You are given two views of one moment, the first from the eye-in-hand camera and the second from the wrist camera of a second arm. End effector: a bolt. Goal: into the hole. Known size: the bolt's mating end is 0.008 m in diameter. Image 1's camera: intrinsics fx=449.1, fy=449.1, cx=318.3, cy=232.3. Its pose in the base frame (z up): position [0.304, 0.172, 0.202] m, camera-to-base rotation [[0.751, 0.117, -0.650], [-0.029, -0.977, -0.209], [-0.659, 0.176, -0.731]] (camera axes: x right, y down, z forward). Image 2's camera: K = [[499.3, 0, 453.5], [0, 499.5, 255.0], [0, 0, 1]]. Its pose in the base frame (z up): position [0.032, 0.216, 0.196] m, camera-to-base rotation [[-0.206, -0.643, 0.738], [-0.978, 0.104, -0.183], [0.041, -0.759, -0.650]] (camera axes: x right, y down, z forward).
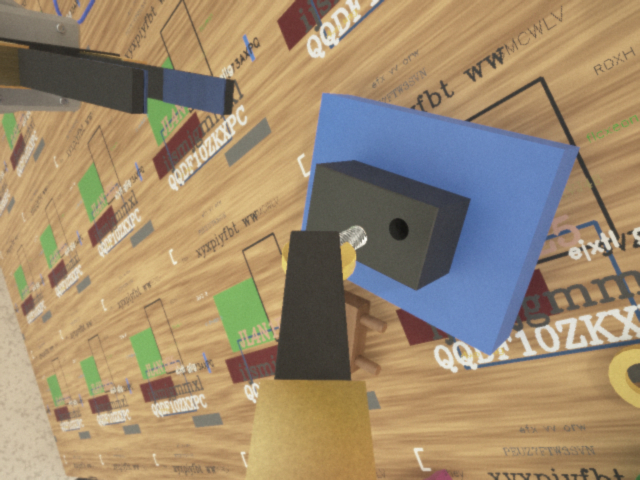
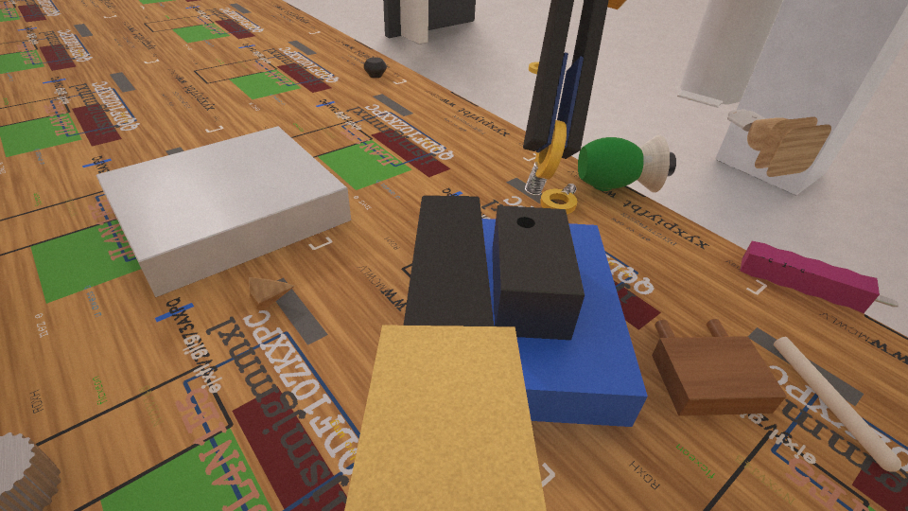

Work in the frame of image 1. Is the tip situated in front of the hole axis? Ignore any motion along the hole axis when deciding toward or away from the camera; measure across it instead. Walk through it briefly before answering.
Image 1: tip at [358, 235], hole at [398, 229]
Image 2: tip at [532, 190], hole at [525, 222]
Let g be the gap along the axis, d the offset away from image 1's camera, and s the offset downward in image 1
s ≈ -2.4 mm
In image 1 it looks 14.2 mm out along the axis: 0.55 g + 0.84 d + 0.01 s = 14.2
In image 2 it looks 14.5 mm out along the axis: 0.81 g - 0.41 d + 0.41 s = 14.5
Solving: g = 20.8 mm, d = 3.3 mm
=> no
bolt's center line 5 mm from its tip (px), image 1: [350, 240]
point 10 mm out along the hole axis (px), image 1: [384, 233]
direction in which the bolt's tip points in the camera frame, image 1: [0.68, -0.35, 0.64]
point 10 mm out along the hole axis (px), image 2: [528, 205]
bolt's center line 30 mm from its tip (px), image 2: [557, 131]
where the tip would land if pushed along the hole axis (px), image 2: [526, 227]
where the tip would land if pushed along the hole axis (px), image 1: [390, 225]
